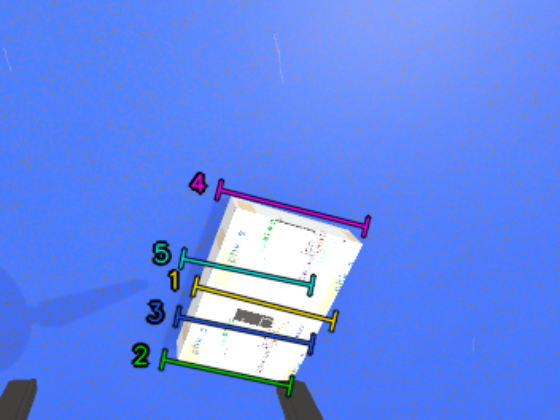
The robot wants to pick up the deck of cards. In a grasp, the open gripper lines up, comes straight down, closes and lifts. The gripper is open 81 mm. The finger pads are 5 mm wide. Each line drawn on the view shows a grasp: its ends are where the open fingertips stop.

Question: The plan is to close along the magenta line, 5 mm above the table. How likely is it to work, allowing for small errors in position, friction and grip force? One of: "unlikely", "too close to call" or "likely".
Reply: unlikely
